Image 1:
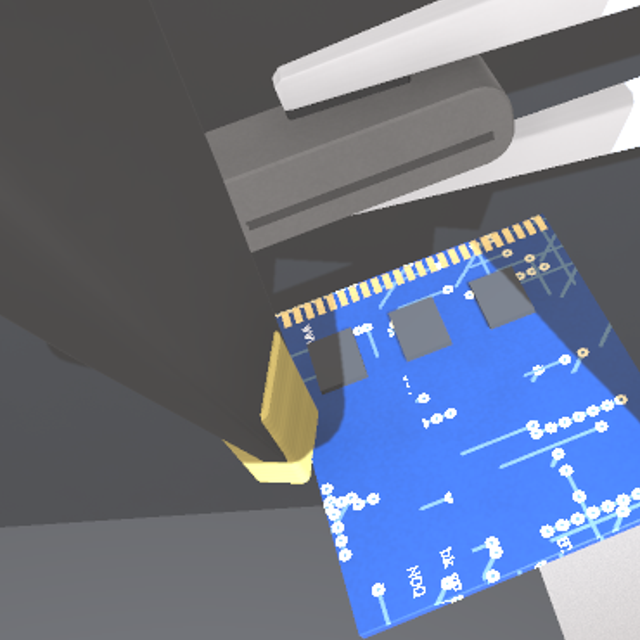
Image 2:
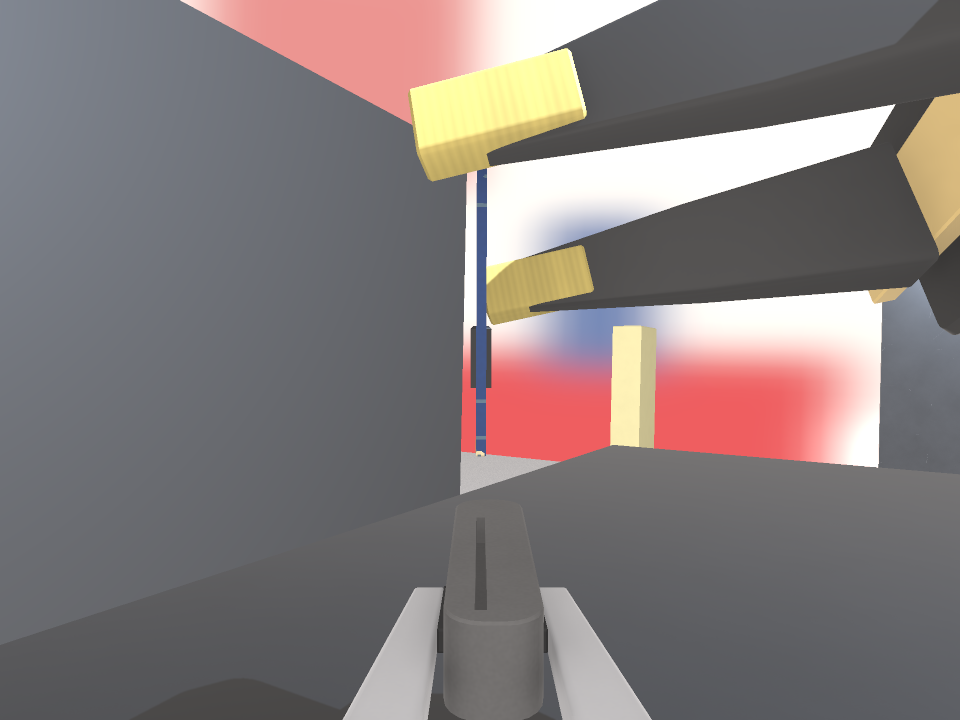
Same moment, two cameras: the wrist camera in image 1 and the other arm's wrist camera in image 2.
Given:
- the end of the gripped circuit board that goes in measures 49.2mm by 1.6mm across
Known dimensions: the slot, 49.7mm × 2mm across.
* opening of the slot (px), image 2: [480, 555]
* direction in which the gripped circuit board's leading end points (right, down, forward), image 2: [0.00, 1.00, 0.06]
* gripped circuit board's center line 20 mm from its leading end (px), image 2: [481, 328]
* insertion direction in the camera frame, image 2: [0.00, 1.00, 0.07]
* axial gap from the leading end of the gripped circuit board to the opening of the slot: 24.8 mm
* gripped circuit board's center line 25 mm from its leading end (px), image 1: [456, 372]
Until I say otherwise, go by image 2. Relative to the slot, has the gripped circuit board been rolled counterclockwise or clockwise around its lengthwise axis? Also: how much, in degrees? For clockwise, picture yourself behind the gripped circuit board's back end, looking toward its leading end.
0°
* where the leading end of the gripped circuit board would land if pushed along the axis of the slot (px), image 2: [480, 555]
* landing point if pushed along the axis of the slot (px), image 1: [372, 180]
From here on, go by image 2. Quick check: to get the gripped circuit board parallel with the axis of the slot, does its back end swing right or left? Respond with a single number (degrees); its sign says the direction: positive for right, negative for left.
0
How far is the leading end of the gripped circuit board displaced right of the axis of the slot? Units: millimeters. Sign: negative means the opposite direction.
0.0
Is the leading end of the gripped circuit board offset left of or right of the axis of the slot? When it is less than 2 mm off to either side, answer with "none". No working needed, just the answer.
none
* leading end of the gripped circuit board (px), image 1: [410, 266]
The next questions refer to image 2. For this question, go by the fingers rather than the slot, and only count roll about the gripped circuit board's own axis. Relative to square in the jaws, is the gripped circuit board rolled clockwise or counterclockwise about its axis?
counterclockwise
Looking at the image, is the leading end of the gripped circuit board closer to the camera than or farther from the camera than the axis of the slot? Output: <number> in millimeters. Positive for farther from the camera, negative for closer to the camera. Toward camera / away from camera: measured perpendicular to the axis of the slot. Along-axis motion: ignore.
0.0
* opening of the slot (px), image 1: [372, 180]
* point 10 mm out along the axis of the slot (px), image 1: [386, 213]
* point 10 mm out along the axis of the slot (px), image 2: [480, 505]
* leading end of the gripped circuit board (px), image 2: [480, 431]
